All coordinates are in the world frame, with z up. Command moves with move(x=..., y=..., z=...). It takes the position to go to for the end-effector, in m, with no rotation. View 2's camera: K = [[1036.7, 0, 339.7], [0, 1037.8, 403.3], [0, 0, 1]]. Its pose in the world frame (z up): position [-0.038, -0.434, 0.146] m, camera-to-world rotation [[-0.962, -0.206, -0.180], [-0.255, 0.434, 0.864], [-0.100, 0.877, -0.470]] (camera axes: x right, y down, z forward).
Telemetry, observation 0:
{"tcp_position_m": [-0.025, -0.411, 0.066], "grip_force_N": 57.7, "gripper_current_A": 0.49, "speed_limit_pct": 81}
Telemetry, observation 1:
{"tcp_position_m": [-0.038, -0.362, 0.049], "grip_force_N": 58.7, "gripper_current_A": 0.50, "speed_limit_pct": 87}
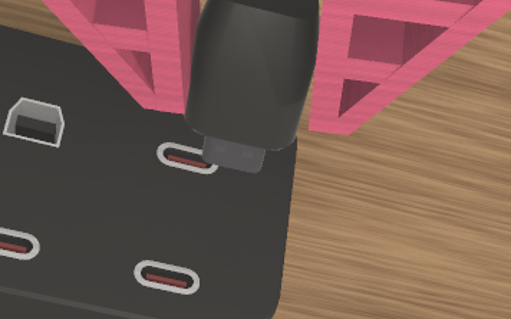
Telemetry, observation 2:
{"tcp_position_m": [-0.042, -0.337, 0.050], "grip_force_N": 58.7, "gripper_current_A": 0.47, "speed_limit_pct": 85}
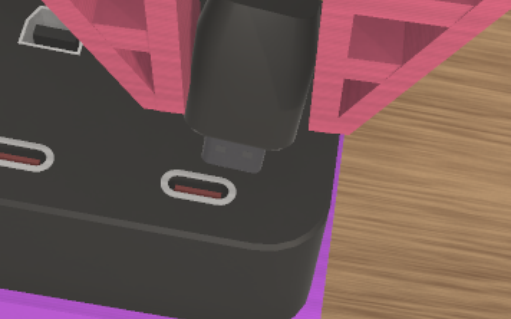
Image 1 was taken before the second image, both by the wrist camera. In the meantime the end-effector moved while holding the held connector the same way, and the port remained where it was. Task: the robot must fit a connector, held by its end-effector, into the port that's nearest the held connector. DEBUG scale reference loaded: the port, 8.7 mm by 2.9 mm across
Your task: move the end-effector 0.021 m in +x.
move(x=-0.021, y=-0.337, z=0.050)
